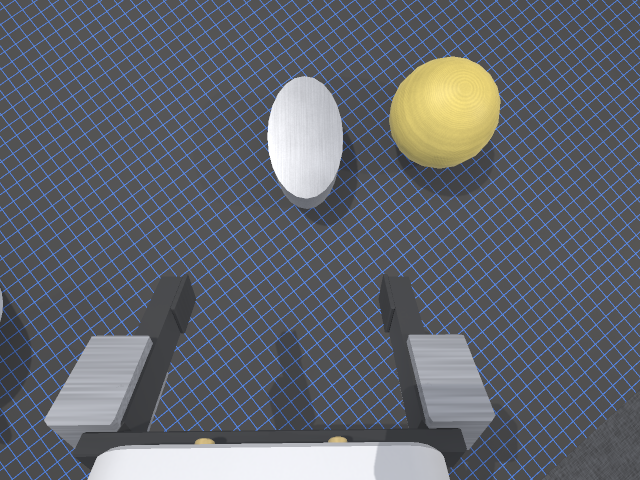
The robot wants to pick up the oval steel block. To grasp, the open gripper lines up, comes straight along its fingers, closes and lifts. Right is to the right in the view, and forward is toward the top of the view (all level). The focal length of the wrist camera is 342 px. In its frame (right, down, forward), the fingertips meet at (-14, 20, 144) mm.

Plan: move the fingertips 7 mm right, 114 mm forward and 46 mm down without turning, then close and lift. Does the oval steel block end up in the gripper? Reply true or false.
false

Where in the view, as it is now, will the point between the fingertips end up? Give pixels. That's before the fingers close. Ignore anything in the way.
(306, 86)

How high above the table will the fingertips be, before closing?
55 mm

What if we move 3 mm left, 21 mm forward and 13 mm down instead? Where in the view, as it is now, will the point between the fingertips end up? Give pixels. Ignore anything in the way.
(282, 240)
